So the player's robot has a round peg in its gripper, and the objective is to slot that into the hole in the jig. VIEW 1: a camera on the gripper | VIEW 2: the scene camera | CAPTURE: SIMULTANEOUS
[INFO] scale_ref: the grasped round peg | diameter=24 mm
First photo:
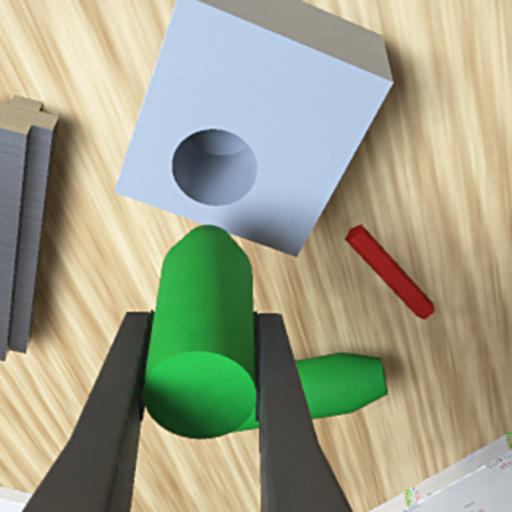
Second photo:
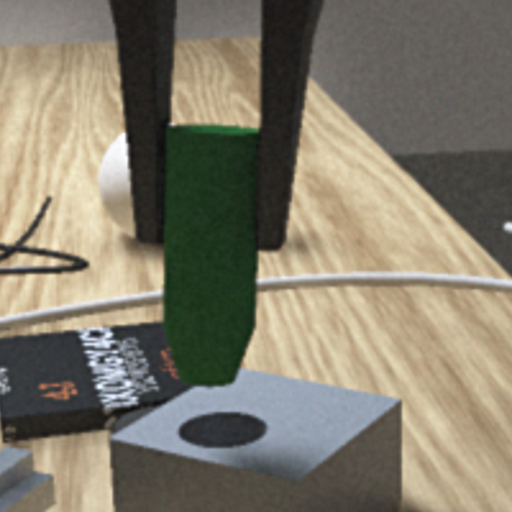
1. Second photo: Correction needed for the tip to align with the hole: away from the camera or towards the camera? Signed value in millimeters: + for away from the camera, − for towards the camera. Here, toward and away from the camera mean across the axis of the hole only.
+12.8

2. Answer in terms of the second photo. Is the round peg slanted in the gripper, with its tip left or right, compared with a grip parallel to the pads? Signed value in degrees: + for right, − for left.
0

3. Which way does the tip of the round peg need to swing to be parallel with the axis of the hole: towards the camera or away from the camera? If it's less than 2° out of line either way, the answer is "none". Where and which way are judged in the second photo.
away

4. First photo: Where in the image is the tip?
(208, 247)

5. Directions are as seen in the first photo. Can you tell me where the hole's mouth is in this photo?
(214, 168)

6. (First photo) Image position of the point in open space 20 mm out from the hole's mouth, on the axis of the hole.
(209, 206)

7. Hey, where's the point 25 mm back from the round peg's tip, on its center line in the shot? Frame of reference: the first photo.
(205, 296)

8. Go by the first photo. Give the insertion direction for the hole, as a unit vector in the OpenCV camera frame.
[0.05, -0.67, 0.74]

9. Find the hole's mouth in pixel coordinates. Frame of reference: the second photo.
(222, 429)

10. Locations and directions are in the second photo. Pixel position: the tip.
(207, 379)

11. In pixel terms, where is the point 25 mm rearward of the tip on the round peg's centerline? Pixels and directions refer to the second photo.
(210, 285)

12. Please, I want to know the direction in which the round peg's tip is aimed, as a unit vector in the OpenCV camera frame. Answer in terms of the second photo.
[-0.05, 0.98, 0.20]

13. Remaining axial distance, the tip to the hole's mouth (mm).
19.9 mm

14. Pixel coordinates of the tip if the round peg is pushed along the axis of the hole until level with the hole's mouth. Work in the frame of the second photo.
(210, 449)

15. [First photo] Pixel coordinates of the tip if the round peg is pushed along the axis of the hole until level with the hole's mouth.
(213, 208)

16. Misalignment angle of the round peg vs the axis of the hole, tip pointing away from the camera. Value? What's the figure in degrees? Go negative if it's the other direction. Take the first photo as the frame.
+6

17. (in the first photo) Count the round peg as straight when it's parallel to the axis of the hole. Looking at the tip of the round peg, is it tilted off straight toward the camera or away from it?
Away
